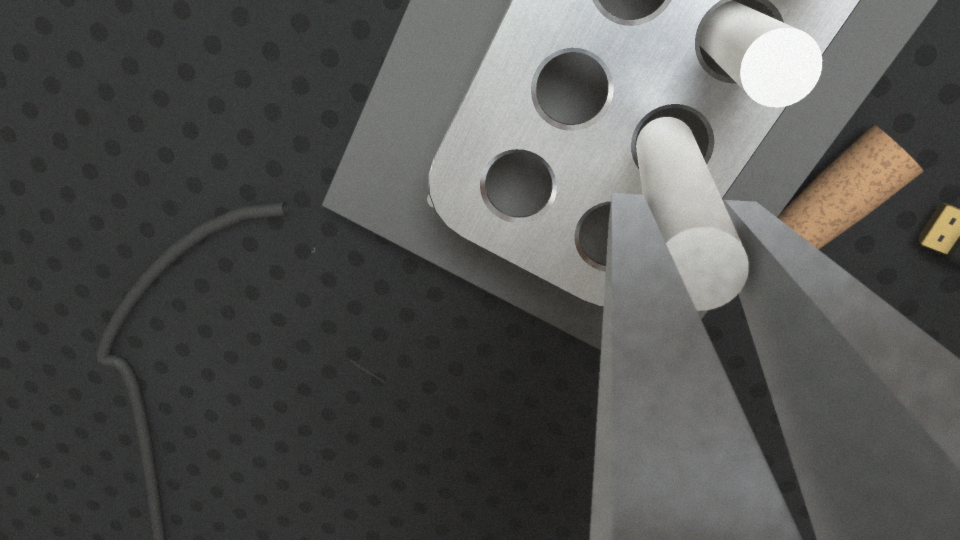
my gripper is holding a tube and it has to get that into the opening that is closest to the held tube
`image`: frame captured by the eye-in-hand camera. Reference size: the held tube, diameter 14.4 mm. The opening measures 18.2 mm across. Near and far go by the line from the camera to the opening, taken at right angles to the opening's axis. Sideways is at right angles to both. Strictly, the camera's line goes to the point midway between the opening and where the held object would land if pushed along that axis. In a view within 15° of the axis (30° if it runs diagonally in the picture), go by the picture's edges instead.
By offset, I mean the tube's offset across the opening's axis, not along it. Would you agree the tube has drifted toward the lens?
Yes
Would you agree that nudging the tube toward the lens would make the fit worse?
Yes
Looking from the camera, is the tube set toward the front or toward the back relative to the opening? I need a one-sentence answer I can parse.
It is set toward the front.
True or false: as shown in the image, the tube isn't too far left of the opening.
False
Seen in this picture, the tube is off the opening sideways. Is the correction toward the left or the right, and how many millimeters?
Toward the right, 1.7 mm
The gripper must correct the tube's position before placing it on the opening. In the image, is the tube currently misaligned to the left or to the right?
To the left
